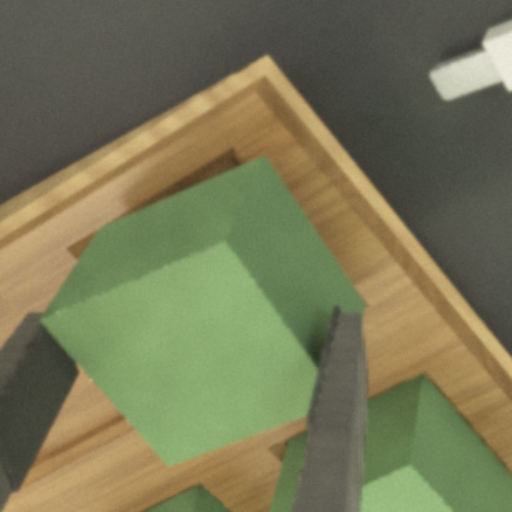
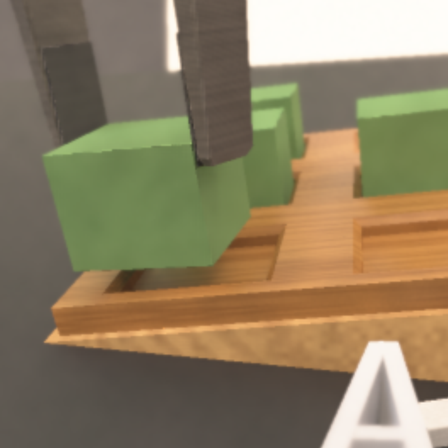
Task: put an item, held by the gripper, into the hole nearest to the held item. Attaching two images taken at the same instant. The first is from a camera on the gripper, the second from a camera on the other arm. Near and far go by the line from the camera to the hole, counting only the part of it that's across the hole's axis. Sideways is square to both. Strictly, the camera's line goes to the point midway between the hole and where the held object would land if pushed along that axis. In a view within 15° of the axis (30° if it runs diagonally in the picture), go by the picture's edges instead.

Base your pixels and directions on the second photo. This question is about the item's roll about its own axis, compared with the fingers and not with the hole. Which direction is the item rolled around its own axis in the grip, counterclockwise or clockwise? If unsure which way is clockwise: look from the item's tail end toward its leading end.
Counterclockwise

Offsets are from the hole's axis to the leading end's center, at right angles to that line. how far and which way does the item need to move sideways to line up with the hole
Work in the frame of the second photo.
6.7 mm right

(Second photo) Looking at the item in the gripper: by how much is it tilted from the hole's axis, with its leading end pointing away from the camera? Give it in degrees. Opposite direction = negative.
0.0

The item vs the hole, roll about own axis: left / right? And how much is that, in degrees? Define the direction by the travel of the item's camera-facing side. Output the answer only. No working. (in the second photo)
Left, 6.7°

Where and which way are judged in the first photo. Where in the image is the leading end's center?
x=235, y=266

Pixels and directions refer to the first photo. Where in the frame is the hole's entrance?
x=220, y=277

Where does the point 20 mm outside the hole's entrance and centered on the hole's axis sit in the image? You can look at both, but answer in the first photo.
x=185, y=355

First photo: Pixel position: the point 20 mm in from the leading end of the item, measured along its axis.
x=201, y=346

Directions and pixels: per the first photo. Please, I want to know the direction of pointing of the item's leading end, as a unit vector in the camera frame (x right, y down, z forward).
[0.01, -0.52, 0.85]

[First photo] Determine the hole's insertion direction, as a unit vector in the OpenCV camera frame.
[0.01, -0.52, 0.85]

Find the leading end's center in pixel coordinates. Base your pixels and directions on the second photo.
x=168, y=242

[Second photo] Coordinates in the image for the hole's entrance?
x=202, y=256

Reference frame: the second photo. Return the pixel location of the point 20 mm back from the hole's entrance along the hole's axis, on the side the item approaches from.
x=185, y=165

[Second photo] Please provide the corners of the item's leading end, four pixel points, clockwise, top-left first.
x=74, y=271, x=131, y=223, x=251, y=217, x=213, y=266

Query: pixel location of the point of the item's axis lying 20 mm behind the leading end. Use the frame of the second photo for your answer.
x=148, y=149

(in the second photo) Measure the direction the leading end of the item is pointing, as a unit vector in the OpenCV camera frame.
[0.12, 0.89, 0.45]

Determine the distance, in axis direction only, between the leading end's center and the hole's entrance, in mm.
4.4 mm

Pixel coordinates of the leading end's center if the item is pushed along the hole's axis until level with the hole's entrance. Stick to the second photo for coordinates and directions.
x=172, y=261

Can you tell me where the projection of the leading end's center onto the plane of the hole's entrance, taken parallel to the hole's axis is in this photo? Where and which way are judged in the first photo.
x=242, y=251
